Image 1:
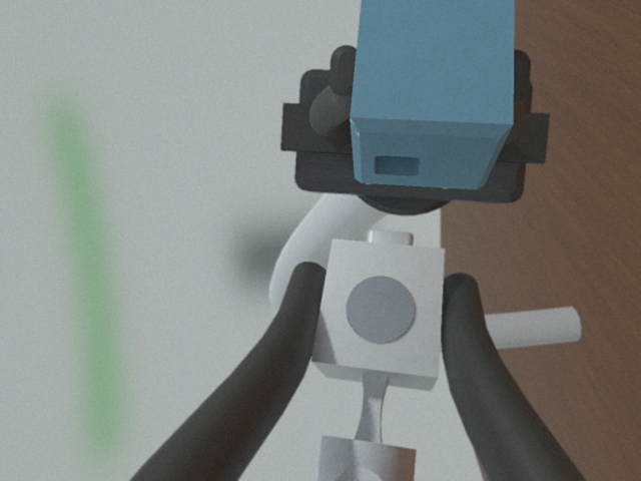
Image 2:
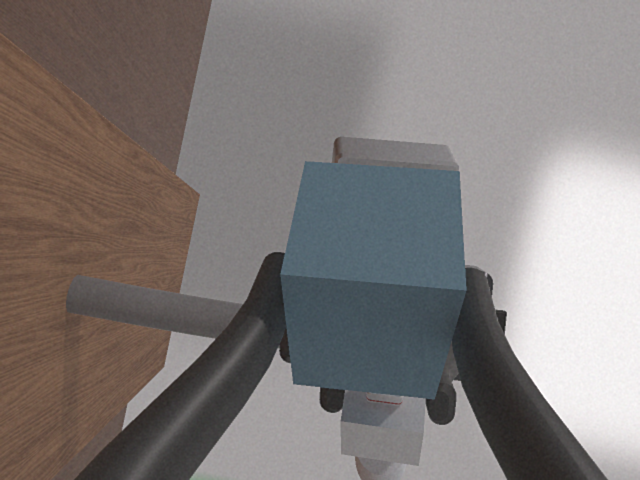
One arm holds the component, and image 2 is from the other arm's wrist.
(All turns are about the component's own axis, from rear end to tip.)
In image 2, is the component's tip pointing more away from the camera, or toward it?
Toward
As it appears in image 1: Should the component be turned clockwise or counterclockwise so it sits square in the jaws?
Clockwise
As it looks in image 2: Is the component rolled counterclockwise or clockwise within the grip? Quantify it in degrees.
Clockwise, 2.6 deg
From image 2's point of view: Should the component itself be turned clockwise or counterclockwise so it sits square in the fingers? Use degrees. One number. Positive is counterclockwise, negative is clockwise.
+2.6
